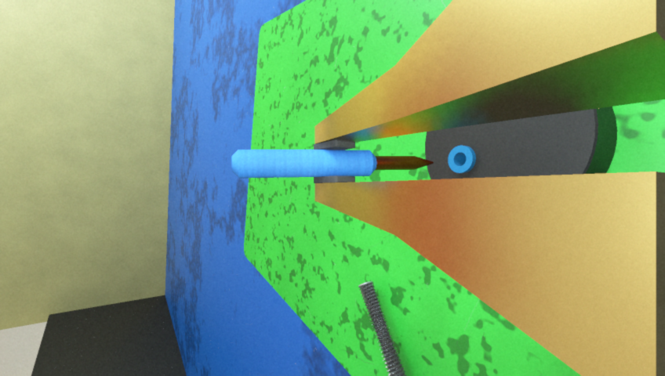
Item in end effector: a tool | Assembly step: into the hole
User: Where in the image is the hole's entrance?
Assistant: (459, 159)
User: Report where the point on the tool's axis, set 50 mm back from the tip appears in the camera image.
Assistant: (297, 163)
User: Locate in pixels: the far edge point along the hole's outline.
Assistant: (453, 158)
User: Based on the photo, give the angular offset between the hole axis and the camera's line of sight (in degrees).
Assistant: 34°
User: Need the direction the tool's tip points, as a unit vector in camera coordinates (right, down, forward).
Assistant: [0.98, -0.02, 0.22]
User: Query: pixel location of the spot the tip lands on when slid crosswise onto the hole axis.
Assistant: (430, 156)
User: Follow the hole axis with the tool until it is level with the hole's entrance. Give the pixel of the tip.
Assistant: (462, 164)
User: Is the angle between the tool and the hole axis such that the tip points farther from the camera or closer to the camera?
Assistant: Closer
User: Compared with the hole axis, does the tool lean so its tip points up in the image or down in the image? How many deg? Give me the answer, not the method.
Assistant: Up, 4°
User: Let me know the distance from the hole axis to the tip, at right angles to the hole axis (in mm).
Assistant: 2.5 mm
